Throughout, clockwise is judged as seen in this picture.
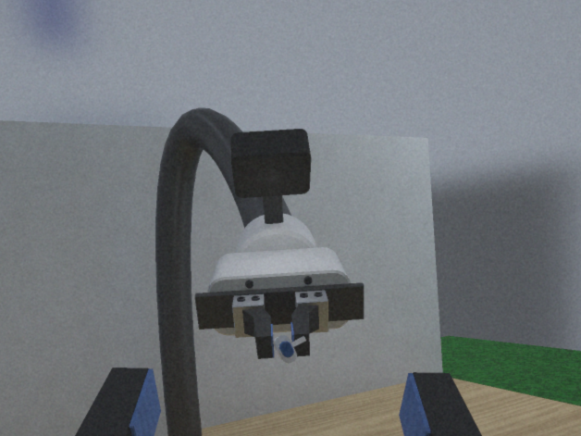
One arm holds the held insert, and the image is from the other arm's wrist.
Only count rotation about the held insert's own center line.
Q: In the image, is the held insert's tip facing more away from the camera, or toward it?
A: toward
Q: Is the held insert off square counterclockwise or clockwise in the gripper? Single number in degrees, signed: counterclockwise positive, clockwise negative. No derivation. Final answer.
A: 23.1
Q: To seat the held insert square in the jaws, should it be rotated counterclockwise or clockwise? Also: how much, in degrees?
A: 23.1° clockwise
